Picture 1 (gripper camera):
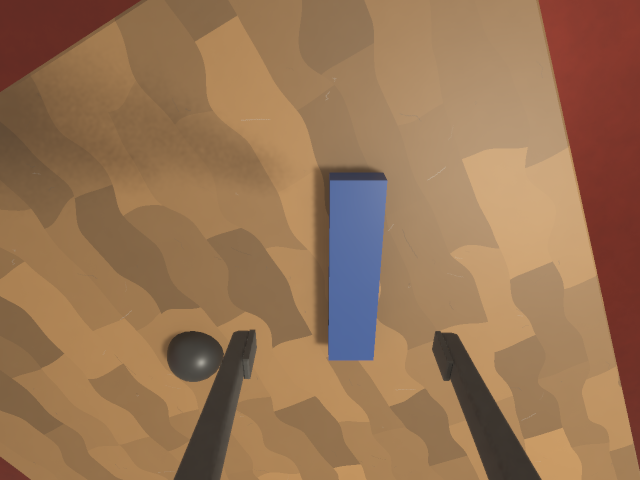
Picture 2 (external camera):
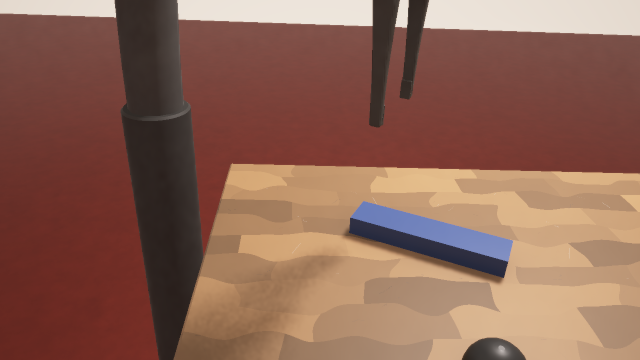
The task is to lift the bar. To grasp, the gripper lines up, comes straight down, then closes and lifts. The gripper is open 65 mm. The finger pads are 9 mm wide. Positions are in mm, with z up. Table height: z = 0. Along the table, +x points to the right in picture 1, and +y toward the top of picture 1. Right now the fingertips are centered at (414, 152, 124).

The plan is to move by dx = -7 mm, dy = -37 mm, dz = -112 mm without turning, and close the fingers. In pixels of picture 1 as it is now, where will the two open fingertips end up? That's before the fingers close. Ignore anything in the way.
(275, 269) and (372, 270)

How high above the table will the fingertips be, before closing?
12 mm

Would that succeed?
No.

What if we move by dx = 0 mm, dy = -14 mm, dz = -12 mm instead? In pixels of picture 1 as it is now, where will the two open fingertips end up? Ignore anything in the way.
(263, 345) and (421, 346)

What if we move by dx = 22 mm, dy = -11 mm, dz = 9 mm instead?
(317, 378) and (497, 380)
